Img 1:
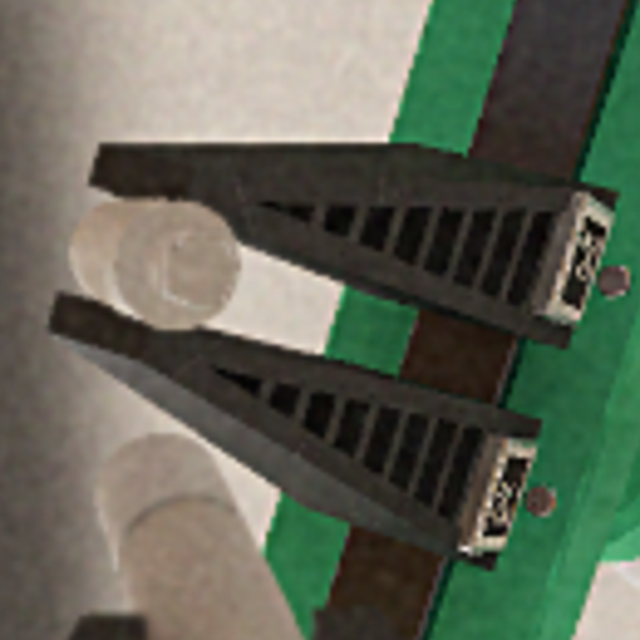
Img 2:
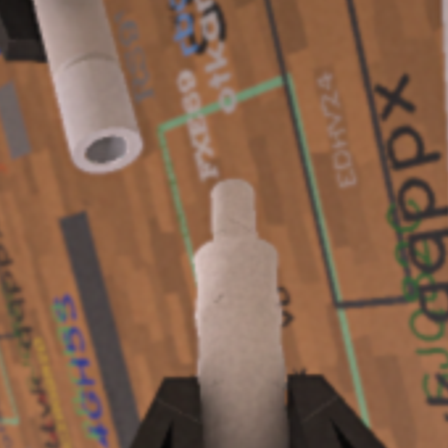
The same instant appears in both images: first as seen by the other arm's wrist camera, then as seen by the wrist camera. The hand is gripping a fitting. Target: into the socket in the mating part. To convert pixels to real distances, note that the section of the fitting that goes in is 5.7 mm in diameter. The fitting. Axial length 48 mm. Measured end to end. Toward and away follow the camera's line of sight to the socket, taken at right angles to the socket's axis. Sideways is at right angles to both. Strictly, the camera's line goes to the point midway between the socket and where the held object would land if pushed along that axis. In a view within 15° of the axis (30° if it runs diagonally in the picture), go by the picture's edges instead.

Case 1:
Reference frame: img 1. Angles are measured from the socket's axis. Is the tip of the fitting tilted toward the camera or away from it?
toward
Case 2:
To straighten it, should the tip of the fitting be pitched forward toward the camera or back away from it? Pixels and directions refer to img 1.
The tip should be pitched back away from the camera.
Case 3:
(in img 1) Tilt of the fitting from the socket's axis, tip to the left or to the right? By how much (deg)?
right, 6.3°
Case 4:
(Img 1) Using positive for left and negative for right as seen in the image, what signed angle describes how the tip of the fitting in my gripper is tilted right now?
-6.3°
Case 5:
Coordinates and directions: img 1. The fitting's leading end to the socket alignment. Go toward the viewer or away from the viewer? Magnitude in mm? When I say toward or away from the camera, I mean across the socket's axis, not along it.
away, 10.8 mm
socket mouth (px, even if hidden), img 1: (159,492)
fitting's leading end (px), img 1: (201,271)
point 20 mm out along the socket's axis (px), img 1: (124,403)
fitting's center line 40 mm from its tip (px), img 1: (128,255)
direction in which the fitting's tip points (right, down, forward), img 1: [0.13, 0.21, -0.97]
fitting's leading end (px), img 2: (232,191)
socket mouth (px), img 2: (107,150)
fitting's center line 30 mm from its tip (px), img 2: (242,391)
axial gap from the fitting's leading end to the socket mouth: 10.7 mm
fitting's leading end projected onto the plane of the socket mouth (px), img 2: (212,128)
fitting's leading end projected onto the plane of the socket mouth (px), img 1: (226,311)
